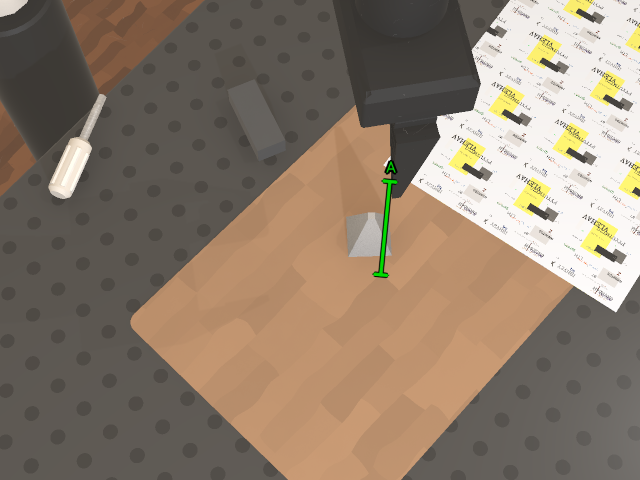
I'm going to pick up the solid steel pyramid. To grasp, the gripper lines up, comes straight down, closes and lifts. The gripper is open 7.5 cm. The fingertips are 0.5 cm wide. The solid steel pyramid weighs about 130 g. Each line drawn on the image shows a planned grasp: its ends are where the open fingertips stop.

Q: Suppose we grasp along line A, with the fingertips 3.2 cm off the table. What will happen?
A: The fingers miss it, and close on air.

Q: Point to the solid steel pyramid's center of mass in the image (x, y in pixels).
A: [369, 230]
